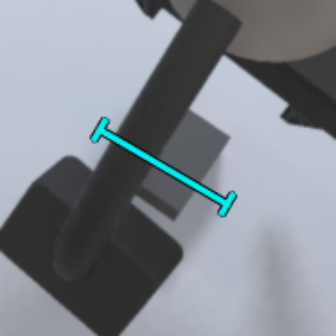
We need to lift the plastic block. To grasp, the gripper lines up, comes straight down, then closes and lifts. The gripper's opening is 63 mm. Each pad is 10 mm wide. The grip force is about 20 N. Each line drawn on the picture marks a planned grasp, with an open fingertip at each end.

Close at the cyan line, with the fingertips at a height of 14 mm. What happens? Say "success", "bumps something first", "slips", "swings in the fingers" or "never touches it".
success
